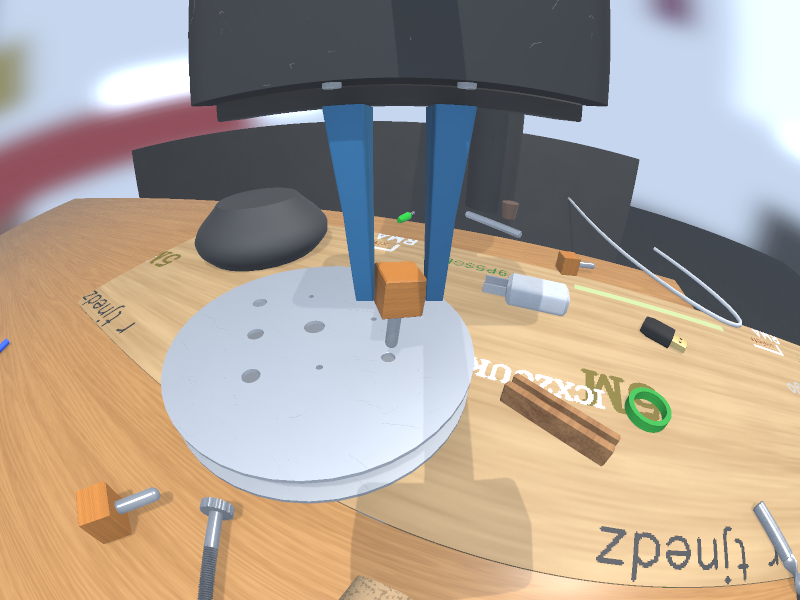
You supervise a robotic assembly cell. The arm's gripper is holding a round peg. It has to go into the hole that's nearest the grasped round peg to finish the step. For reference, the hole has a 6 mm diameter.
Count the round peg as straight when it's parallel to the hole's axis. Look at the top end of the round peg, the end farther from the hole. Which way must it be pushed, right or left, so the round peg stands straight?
Left
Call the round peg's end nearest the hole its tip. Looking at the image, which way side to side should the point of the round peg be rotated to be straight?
Right
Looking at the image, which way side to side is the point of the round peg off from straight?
Left
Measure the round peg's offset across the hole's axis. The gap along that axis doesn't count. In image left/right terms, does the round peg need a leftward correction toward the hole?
Yes
